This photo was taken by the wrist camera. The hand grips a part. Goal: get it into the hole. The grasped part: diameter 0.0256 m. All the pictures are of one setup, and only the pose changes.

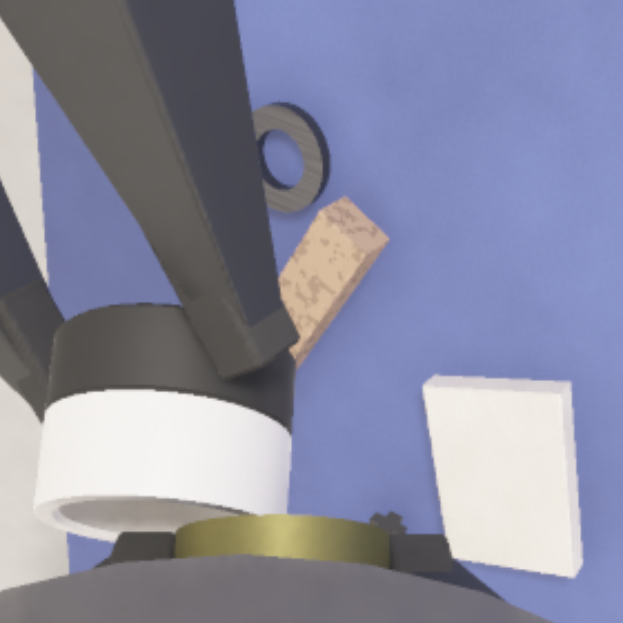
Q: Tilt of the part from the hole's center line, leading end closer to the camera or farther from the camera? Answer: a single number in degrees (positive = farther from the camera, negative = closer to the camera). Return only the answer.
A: 0

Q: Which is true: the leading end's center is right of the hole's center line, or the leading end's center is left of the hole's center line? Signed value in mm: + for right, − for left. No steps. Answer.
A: 15

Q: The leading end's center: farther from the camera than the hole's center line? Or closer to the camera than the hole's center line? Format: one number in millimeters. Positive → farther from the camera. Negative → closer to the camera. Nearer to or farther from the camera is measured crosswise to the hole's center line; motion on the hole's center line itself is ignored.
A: -11

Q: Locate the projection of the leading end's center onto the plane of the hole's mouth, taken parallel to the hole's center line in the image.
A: (283, 516)

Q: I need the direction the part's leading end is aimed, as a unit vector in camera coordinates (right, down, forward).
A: [0.00, -0.98, 0.19]

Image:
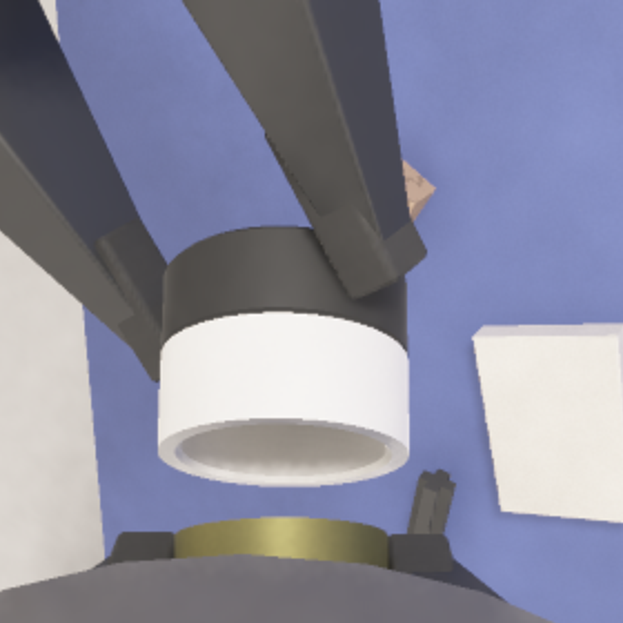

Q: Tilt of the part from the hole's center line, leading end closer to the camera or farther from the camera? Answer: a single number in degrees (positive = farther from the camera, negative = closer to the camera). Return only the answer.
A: -1

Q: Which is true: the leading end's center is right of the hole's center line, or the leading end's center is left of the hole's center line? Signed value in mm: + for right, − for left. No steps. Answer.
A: 0

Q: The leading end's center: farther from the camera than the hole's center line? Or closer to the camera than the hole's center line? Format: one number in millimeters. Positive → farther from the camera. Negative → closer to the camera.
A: -6

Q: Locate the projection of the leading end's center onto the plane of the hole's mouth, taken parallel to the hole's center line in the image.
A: (282, 443)

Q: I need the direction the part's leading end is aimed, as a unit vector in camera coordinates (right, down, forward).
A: [-0.02, -0.99, 0.17]
